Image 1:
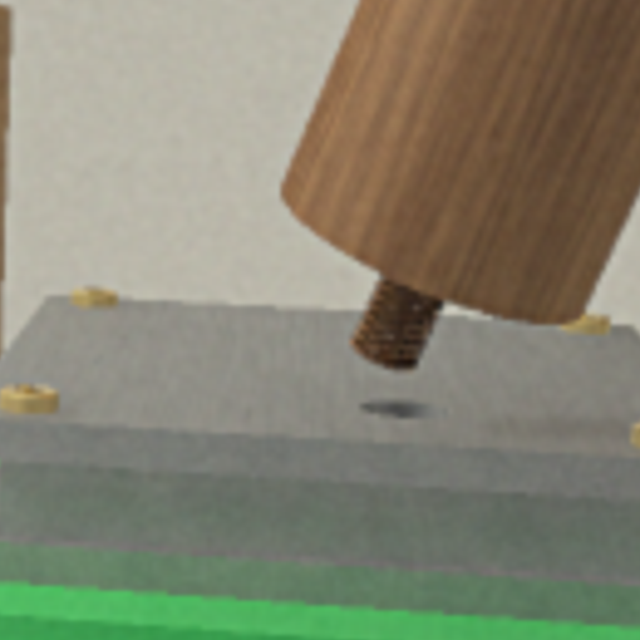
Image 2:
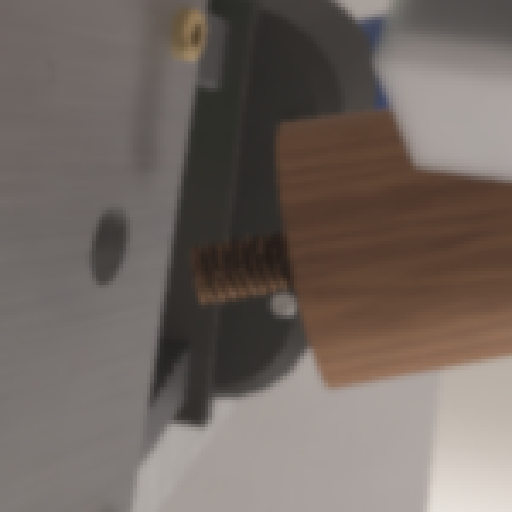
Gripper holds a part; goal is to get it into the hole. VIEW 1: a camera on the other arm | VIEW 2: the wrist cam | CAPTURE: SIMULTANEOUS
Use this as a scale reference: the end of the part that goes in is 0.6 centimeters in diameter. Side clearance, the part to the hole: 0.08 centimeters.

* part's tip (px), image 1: [382, 356]
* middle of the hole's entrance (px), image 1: [404, 409]
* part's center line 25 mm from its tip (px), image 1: [505, 79]
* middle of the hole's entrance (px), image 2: [110, 245]
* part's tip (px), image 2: [198, 274]
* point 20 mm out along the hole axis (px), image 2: [327, 284]
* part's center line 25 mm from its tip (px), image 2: [461, 231]
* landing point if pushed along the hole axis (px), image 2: [139, 264]
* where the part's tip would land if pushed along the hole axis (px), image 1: [378, 424]
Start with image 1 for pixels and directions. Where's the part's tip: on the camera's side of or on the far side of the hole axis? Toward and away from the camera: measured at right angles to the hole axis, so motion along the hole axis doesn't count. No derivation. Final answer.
camera's side
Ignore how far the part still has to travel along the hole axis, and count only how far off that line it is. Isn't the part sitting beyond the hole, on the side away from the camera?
No
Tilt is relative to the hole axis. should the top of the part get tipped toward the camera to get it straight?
no
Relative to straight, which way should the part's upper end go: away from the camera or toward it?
Its upper end should go away from the camera.
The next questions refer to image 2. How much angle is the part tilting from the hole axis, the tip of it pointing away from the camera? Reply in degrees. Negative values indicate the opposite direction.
-8
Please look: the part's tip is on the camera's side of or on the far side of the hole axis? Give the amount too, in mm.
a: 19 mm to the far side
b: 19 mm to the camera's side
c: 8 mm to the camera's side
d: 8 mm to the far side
d
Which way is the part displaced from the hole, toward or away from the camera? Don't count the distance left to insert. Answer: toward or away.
away
